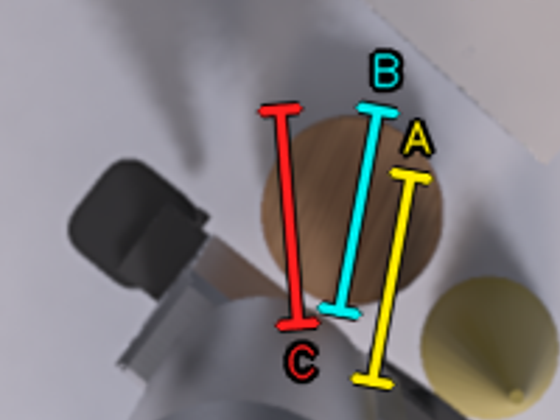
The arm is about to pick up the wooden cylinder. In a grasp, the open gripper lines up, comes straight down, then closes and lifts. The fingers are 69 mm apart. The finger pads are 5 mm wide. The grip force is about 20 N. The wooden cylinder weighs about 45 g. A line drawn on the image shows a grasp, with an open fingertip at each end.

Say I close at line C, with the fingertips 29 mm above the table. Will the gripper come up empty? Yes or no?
Yes
